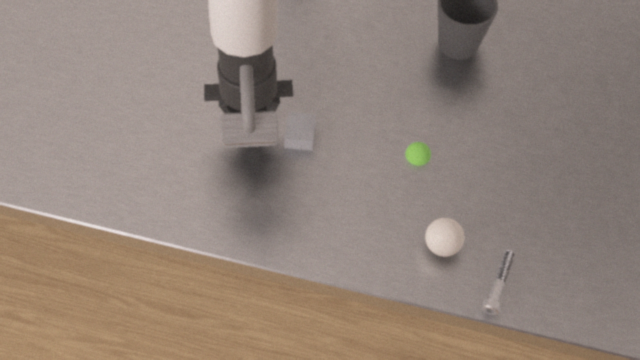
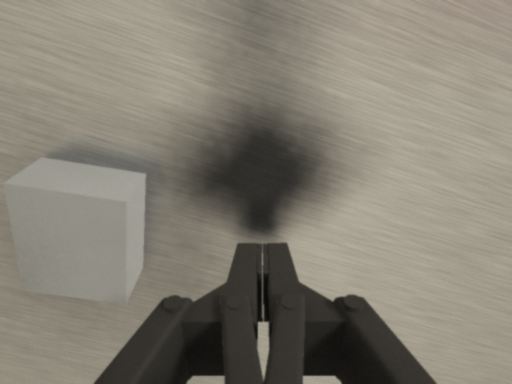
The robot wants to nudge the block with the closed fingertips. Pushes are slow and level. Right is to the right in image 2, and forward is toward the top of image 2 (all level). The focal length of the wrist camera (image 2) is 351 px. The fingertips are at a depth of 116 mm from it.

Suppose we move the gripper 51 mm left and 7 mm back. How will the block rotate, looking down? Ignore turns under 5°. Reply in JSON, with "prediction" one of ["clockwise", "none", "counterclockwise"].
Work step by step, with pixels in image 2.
The push goes from (262, 267) to (111, 281).
In image 2, it goes mostly left.
The center of mass is at (84, 231). Projected to the push's height, it's at (77, 240).
The push's line passes below the center of mass.
Pushing left, below the center of mass, turns it clockwise.
Answer: {"prediction": "clockwise"}
